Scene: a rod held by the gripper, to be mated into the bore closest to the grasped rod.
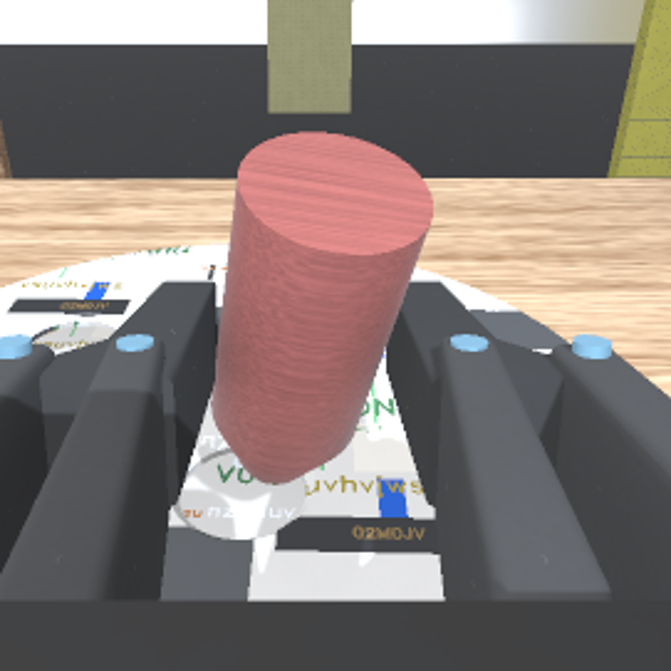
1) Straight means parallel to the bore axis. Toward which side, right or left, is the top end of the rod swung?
right
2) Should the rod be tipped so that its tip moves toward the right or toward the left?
Its tip should move toward the right.
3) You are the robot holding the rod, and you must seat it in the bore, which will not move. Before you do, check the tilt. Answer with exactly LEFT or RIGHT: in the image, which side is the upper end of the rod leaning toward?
RIGHT
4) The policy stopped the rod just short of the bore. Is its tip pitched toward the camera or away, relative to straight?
Its tip is pitched away from the camera.
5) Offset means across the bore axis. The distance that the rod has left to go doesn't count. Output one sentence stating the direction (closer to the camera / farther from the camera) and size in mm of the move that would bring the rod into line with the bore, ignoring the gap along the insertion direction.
Move it 7.9 mm farther from the camera.
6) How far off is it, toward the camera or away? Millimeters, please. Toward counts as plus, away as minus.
+7.9 mm
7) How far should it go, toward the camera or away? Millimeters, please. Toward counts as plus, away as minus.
-7.9 mm
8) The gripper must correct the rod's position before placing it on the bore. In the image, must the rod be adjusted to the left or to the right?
To the left
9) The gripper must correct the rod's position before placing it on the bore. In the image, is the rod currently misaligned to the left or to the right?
To the right
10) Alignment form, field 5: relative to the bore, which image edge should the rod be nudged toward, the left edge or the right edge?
Left edge
